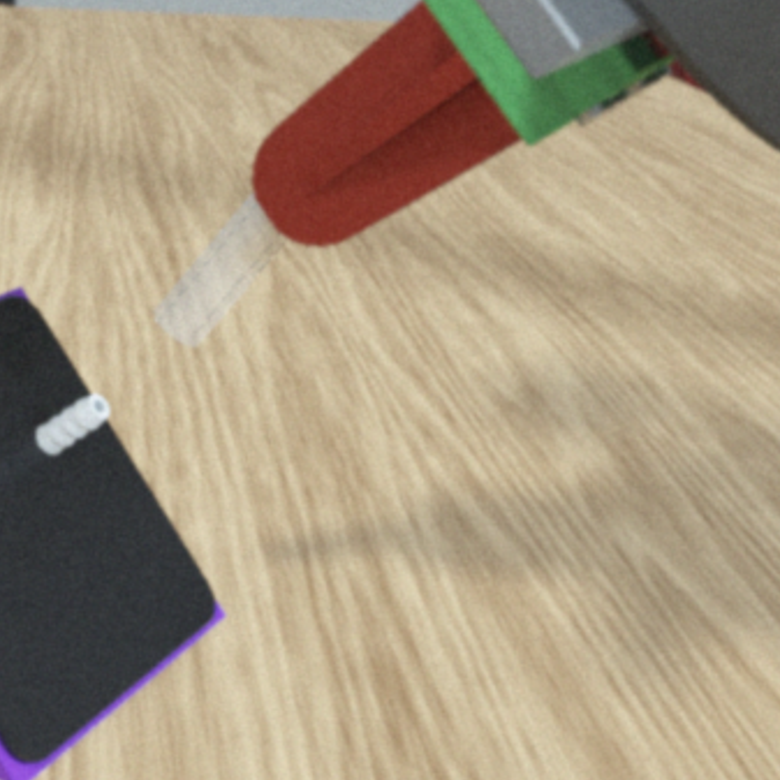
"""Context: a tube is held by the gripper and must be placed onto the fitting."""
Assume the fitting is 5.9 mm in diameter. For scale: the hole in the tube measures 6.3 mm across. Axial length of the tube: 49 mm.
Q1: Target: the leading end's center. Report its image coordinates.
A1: [175, 328]
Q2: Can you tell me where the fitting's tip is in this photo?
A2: [99, 406]
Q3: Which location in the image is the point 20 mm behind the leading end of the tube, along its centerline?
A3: [248, 242]
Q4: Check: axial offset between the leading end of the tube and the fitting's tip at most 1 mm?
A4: no
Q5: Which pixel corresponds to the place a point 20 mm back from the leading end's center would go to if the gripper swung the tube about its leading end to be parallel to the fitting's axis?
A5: [259, 271]
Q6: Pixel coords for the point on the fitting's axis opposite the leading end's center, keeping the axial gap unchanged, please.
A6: [191, 345]
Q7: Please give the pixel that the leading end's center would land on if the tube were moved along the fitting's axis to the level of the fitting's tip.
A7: [83, 391]
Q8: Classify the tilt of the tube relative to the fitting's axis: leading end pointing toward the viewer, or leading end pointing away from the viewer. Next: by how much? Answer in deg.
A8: toward, 13 degrees
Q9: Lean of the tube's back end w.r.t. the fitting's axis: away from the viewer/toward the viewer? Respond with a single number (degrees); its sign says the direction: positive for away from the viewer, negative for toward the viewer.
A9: +13
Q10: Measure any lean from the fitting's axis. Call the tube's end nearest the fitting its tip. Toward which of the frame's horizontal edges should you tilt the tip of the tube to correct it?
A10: Toward the top edge
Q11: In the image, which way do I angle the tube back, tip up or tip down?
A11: Tip up
